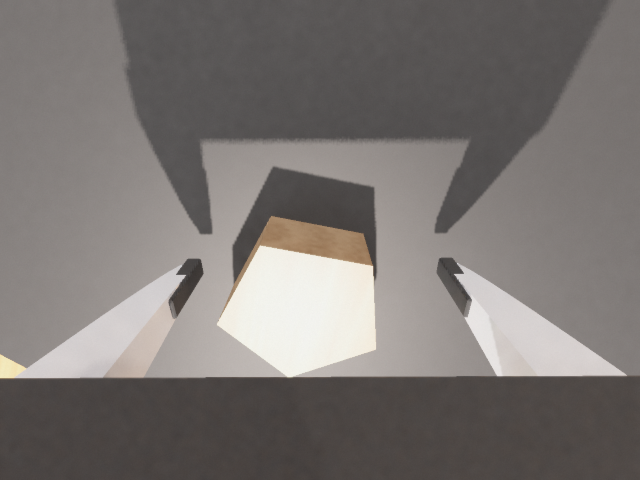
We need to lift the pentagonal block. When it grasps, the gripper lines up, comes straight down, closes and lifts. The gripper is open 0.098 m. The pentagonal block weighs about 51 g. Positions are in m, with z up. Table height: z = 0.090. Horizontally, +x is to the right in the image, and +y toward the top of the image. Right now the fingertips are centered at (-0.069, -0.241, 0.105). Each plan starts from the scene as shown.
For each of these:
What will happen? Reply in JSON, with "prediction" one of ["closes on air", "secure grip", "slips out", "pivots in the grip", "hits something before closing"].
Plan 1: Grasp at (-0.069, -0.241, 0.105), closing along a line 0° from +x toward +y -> {"prediction": "secure grip"}
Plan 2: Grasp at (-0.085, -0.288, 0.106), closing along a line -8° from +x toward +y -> {"prediction": "slips out"}
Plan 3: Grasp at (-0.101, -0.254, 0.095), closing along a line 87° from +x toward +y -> {"prediction": "slips out"}
